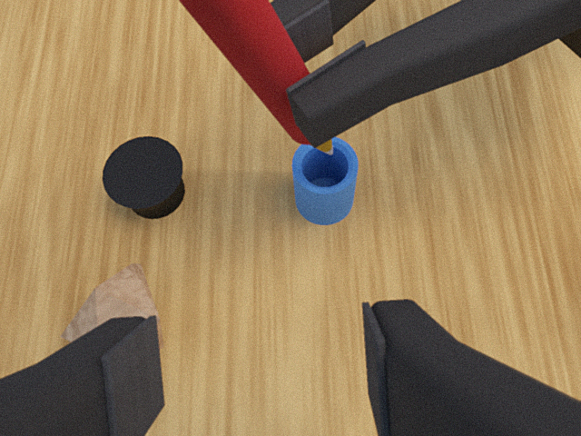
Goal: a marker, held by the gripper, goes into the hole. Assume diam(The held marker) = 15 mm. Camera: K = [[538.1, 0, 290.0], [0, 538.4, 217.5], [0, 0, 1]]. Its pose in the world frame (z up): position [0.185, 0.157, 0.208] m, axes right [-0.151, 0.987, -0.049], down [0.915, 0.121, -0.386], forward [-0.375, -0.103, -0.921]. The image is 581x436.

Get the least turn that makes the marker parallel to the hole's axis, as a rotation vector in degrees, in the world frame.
[-14, -10, 0]

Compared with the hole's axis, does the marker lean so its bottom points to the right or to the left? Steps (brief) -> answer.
Bottom at (330, 152)
50 mm back along its center line: (286, 88)
If it were straight, that would be at (334, 61)
The difference has a component of 47.4 px to the left
At about 3.68 px/mm, that's 47.4 / 3.68 = 12.9 mm
Its upper end leans asin(12.9 / 50) = 15° that way, so its bottom points to the right
Answer: Right

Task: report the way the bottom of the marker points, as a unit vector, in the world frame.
[-0.17, 0.24, -0.96]

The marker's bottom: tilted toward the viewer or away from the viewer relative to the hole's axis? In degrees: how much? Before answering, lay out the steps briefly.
Bottom at (330, 152)
50 mm back along its center line: (286, 88)
If it were straight, that would be at (334, 61)
The difference has a component of 22.2 px toward the viewer
At about 3.03 px/mm, that's 22.2 / 3.03 = 7.3 mm
Its upper end leans asin(7.3 / 50) = 8° that way, so its bottom points away from the viewer
Answer: Away, 8°

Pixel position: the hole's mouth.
(325, 164)

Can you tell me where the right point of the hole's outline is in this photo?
(348, 164)

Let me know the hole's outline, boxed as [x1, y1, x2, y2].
[301, 143, 348, 185]

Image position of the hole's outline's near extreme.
(324, 185)

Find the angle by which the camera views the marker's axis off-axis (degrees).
25°

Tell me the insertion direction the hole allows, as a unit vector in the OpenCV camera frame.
[0.05, 0.39, 0.92]

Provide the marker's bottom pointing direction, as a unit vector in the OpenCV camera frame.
[0.31, 0.24, 0.92]

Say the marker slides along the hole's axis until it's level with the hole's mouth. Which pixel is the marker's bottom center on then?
(330, 164)

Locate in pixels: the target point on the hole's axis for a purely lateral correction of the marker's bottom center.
(325, 152)
